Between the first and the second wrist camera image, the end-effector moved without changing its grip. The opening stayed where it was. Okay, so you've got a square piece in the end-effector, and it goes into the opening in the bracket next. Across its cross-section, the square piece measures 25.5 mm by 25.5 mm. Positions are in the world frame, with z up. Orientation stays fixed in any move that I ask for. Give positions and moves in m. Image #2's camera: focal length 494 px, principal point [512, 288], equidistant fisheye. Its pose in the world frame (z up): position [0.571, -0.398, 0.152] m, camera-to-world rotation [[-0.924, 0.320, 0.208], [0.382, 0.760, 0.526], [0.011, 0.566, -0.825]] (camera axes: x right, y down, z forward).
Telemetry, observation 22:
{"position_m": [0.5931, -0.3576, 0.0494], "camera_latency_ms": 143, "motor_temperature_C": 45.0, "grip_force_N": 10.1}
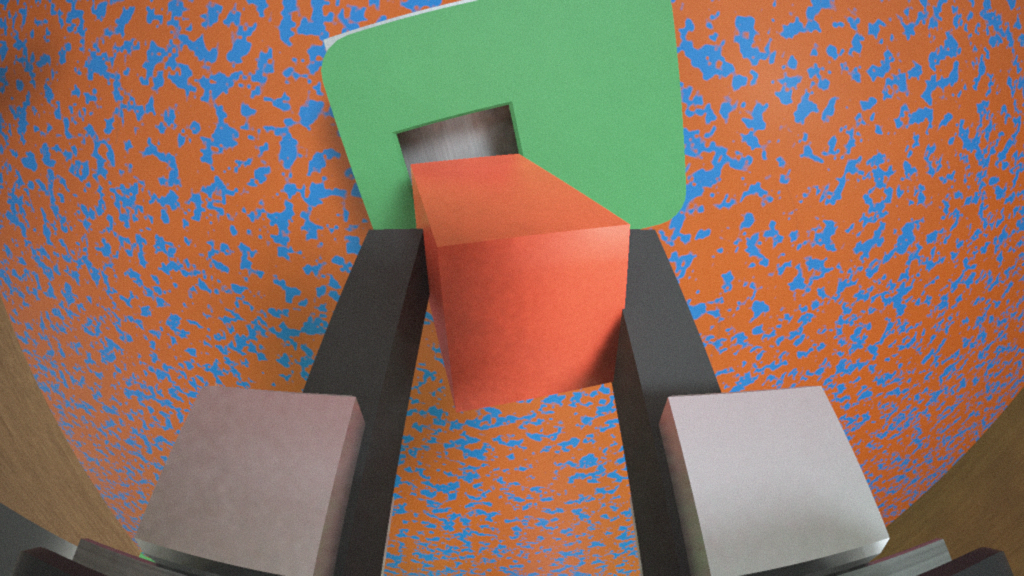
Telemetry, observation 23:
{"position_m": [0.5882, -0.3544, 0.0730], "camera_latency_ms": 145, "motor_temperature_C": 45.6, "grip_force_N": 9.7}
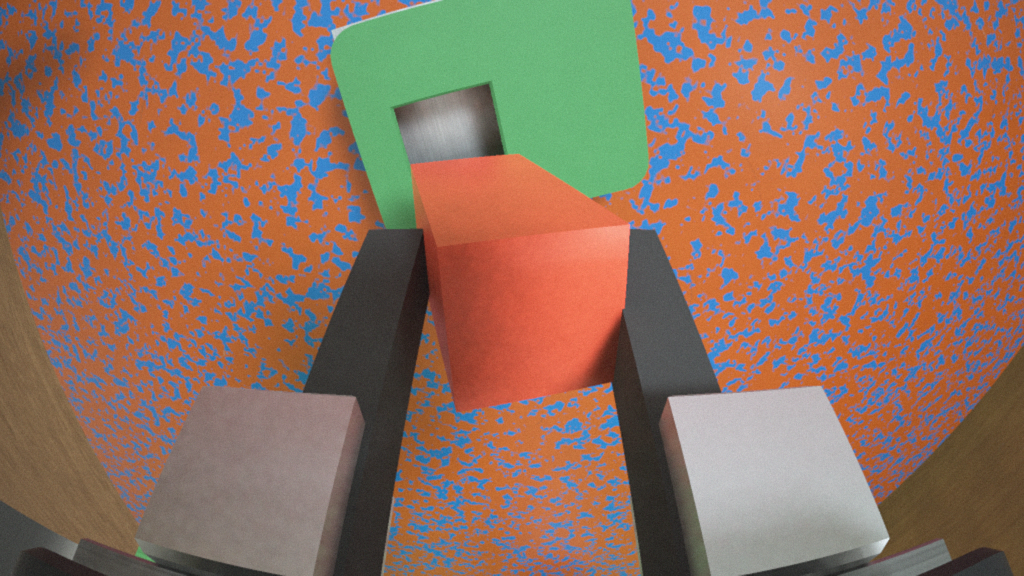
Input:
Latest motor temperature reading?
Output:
45.6 C
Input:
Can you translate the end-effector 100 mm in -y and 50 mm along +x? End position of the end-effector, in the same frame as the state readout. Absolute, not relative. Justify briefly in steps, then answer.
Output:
Now at [0.5882, -0.3544, 0.0730]
Move by [0.0500, -0.1000, 0.0000]
x: 0.5882 + 0.0500 = 0.6382
y: -0.3544 - 0.1000 = -0.4544
z: 0.0730 + 0.0000 = 0.0730
Final answer: [0.6382, -0.4544, 0.0730]
